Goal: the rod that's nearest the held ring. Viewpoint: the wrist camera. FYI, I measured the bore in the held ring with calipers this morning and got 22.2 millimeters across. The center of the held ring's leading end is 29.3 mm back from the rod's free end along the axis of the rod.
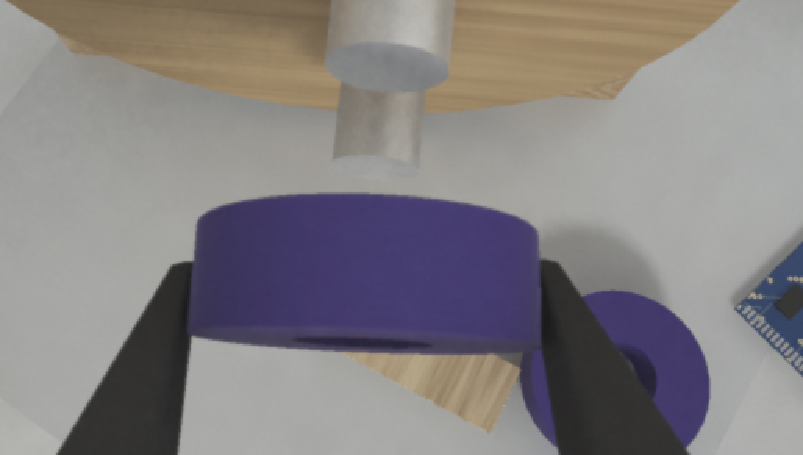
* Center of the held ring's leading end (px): (365, 234)
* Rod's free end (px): (386, 69)
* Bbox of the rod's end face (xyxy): [324, 42, 449, 92]
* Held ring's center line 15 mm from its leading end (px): (362, 327)
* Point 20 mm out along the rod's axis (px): (376, 181)
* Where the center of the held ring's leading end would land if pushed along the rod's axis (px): (381, 65)
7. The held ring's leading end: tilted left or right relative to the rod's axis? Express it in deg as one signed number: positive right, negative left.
-4
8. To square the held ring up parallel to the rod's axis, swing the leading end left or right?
Right
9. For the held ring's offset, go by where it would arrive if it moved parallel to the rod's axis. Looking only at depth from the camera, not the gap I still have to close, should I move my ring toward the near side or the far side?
Toward the far side.
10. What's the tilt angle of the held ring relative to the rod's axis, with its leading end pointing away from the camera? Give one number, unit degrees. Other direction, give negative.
0
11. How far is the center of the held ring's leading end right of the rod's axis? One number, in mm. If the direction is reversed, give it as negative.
-1
